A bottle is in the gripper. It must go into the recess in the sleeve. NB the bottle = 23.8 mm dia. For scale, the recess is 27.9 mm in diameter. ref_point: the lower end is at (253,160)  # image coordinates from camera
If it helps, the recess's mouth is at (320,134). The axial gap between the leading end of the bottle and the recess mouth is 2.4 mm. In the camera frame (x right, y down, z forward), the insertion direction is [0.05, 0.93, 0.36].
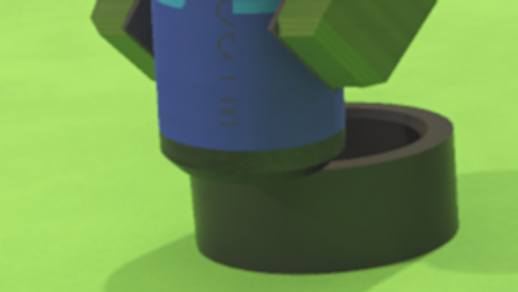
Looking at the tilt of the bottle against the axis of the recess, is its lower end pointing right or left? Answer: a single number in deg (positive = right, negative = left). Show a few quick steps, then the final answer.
Lower end at (253,160)
20 mm back along its center line: (248,7)
If it were straight, that would be at (239,6)
The difference has a component of 8.3 px right
At about 8.0 px/mm, that's 8.3 / 8.0 = 1.0 mm
Its back end leans asin(1.0 / 20) = 3° that way, so its lower end points left
Answer: -3
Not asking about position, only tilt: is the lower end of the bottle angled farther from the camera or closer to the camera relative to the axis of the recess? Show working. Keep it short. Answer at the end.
Lower end at (253,160)
20 mm back along its center line: (248,7)
If it were straight, that would be at (239,6)
The difference has a component of 1.4 px closer to the camera
At about 1.49 px/mm, that's 1.4 / 1.49 = 0.9 mm
Its back end leans asin(0.9 / 20) = 3° that way, so its lower end points farther from the camera
Answer: Farther
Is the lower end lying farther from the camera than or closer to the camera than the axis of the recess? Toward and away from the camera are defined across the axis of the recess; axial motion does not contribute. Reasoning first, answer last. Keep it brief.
Lower end at (253,160), recess at (320,134)
Gap along the axis ≈ 2.4 mm
Pushed straight in, it lands at (255,177)
Its miss has a component of 38.7 px closer to the camera
Scale that way ≈ 1.91 px/mm
Offset = 38.7 / 1.91 = 20.3 mm
Answer: Closer
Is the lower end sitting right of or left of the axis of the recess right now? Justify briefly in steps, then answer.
Lower end at (253,160), recess at (320,134)
Gap along the axis ≈ 2.4 mm
Pushed straight in, it lands at (255,177)
Its miss has a component of 68.8 px left
Scale that way ≈ 7.44 px/mm
Offset = 68.8 / 7.44 = 9.2 mm
Answer: Left
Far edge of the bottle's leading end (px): (253,137)
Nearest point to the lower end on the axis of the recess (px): (319,117)
